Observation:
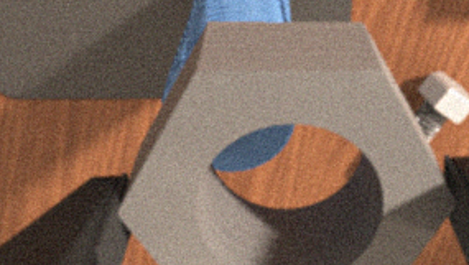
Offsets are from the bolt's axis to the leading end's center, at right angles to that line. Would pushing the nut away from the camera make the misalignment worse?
No
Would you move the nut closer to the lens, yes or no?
No
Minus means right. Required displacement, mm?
9.4 mm
